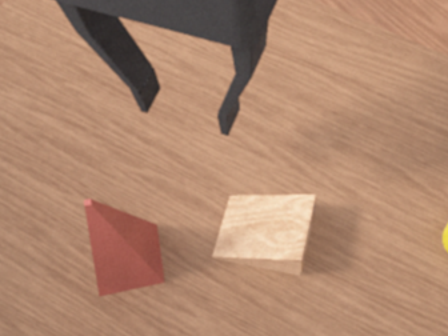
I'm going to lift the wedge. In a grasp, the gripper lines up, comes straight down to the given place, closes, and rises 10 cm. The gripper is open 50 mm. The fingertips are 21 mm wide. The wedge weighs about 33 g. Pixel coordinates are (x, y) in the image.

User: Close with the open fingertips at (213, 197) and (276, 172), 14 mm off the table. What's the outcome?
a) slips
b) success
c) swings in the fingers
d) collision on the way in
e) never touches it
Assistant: e
